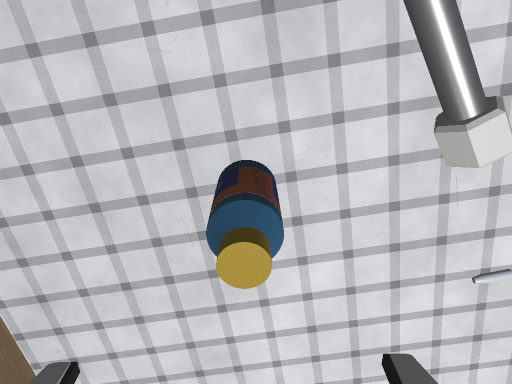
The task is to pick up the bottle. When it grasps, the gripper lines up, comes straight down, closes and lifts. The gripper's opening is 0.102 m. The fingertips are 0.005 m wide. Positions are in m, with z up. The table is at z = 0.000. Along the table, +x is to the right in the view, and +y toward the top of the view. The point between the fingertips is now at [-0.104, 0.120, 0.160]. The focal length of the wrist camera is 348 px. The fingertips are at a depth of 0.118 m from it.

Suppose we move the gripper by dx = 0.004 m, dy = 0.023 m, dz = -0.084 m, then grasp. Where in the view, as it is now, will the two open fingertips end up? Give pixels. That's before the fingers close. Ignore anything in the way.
[150, 200] and [341, 195]

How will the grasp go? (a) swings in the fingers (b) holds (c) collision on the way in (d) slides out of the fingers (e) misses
e
